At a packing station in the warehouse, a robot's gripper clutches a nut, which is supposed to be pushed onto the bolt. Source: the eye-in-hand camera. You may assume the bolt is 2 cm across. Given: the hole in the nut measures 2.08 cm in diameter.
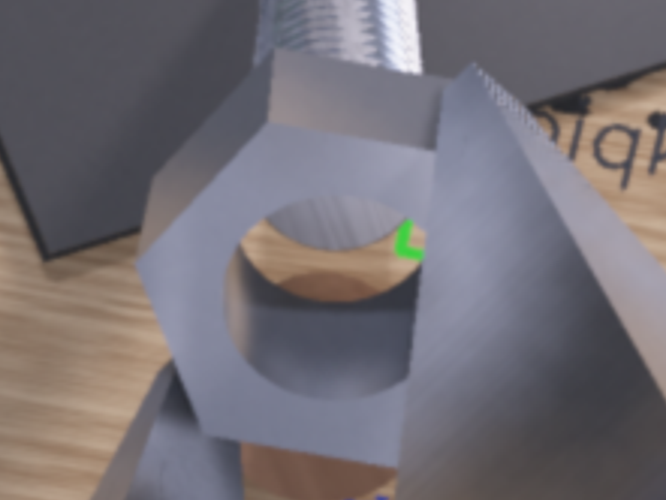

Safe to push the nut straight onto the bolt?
Yes. It's lined up and straight, so slide it straight on.

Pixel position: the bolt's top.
(335, 171)

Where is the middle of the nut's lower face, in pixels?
(336, 208)

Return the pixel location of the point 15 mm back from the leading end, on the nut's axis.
(336, 288)

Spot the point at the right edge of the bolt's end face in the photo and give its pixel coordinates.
(422, 171)

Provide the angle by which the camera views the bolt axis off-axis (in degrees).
27°

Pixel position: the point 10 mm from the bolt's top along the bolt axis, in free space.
(335, 218)

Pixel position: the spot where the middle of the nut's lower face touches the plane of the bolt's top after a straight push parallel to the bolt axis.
(336, 171)

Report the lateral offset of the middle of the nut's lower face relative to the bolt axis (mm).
0 mm
